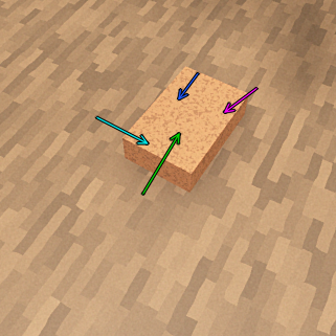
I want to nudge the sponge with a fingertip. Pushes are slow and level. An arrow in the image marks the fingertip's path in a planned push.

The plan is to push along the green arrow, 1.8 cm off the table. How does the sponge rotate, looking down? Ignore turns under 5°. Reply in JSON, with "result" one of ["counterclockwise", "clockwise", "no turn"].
{"result": "no turn"}
